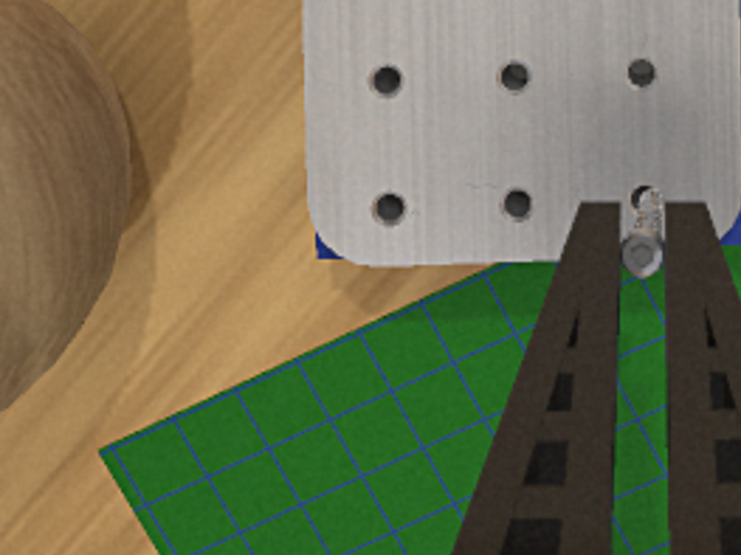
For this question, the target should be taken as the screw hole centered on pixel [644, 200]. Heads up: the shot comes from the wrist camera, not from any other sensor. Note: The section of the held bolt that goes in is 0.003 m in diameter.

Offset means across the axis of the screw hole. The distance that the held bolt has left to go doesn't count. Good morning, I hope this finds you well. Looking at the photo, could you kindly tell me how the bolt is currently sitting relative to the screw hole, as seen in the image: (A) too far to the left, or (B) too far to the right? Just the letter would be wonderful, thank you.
B

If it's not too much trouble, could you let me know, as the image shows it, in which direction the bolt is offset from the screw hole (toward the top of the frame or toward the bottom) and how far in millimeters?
Toward the top of the frame, 9 mm

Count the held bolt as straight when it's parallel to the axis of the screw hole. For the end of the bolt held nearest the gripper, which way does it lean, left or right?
left

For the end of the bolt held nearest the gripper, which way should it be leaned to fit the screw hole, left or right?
right
